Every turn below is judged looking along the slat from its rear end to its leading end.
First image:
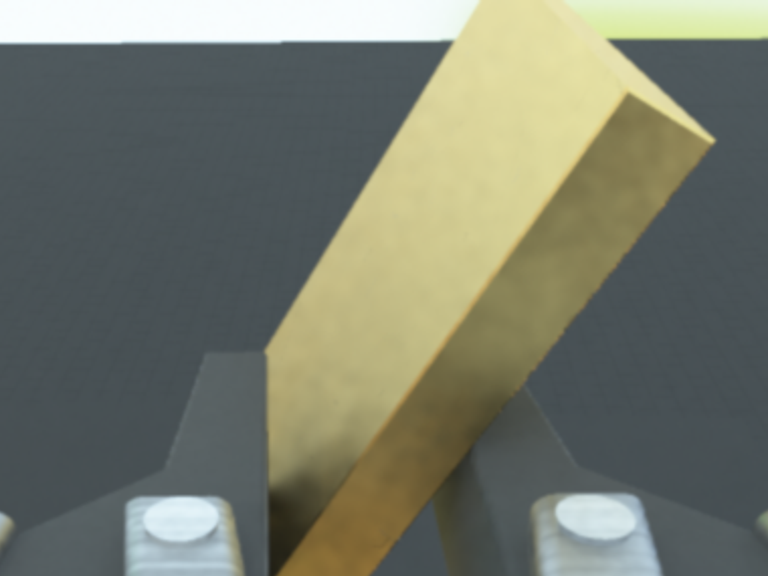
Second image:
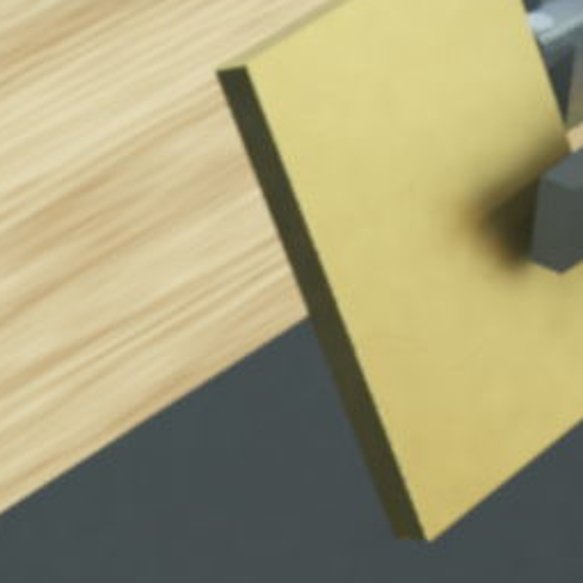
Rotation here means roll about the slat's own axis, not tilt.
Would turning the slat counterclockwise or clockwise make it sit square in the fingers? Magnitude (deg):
29.3 degrees counterclockwise
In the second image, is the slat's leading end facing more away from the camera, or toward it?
toward
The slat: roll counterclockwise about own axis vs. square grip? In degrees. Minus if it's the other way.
-29.3
